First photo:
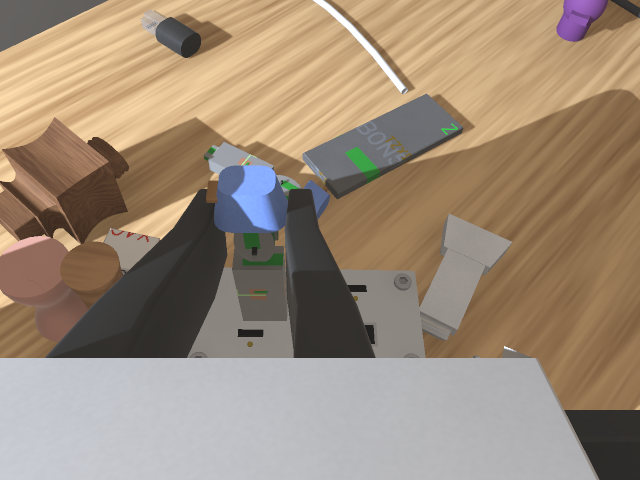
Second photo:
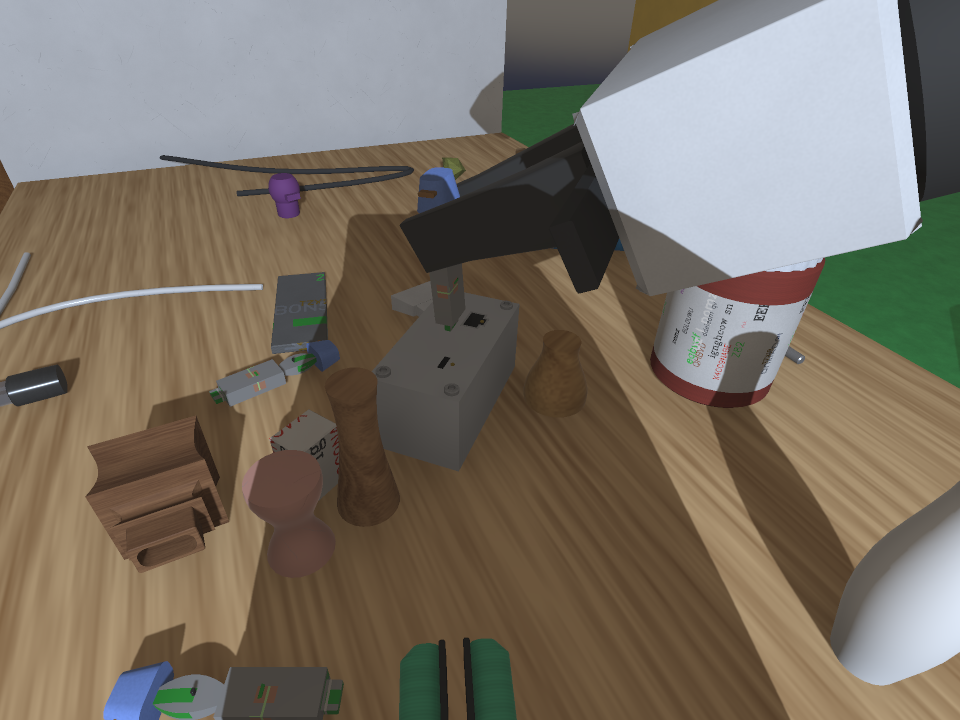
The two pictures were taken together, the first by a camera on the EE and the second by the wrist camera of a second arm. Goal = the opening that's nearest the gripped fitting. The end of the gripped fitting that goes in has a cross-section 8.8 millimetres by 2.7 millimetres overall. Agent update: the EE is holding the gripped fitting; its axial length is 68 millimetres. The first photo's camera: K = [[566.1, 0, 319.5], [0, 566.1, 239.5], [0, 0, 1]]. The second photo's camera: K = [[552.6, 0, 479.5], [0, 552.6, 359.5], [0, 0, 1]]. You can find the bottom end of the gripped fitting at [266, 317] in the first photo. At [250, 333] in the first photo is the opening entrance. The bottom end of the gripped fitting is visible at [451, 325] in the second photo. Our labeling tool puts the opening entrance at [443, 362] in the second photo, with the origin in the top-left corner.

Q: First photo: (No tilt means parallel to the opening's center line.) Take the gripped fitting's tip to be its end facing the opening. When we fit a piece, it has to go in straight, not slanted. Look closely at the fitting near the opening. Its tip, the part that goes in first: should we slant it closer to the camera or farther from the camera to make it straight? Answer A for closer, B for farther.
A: B
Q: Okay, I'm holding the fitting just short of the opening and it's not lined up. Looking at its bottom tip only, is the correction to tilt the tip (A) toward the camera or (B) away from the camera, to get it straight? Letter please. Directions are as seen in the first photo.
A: B
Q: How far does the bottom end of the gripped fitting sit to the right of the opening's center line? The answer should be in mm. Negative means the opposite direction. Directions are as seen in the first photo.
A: 6
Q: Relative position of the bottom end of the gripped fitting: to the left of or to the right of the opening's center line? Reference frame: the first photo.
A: right
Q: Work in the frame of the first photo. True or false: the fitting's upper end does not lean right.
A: true
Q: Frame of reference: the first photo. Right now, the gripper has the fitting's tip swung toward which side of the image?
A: Right
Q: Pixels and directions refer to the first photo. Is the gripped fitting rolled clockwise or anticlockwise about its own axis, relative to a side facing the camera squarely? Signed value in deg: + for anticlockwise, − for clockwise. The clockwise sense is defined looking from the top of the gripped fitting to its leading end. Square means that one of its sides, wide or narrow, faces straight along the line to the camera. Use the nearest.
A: -10
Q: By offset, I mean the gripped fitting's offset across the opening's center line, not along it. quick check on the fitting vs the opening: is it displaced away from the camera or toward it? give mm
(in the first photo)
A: toward the camera, 2 mm
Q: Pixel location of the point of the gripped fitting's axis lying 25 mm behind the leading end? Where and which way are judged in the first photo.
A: [261, 277]
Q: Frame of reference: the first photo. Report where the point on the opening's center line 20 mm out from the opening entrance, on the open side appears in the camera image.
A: [248, 308]
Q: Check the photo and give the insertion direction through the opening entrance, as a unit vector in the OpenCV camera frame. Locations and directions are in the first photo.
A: [-0.06, 0.54, 0.84]
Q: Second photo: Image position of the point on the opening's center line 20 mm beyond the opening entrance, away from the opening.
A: [443, 325]
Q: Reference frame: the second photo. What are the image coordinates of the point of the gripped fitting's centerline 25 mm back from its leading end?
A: [446, 276]
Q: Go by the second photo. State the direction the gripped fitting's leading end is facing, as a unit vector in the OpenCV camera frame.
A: [0.05, 0.78, 0.62]
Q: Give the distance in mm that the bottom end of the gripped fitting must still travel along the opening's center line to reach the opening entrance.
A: 17 mm
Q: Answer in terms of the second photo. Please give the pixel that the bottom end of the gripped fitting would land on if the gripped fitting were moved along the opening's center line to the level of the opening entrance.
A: [452, 355]
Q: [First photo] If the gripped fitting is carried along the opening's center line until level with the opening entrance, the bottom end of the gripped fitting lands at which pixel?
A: [267, 337]
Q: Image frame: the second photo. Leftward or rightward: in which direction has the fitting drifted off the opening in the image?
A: Rightward
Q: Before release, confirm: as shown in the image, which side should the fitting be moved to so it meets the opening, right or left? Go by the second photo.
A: Left
